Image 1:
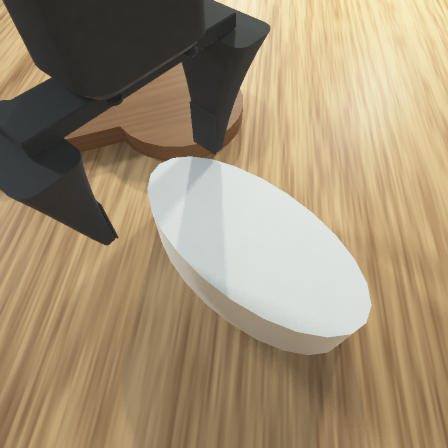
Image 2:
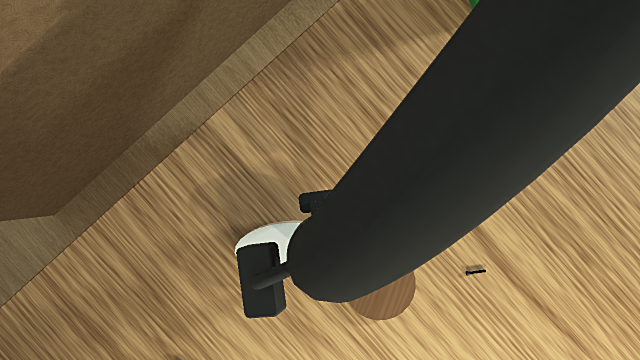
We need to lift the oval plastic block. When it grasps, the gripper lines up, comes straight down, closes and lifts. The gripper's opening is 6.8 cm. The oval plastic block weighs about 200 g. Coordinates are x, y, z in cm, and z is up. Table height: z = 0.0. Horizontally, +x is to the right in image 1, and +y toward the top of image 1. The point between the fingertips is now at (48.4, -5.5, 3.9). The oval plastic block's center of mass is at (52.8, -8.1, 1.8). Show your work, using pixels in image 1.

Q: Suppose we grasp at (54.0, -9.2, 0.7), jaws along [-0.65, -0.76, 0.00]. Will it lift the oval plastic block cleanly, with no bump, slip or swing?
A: Open fingertips: (226, 325) and (302, 235)
Their height above the table: 0.7 cm
Way in: clear.
The fingers overlap it by 2.9 cm from their tips.
Width at the pads: 6.1 cm
Once gripped, the pads press on it head-on.
Weight: about 200 g
Center of mass: (245, 249), 1.7 cm horizontally from the middle of where it's gripped
The pads can hold that.
Answer: Yes.
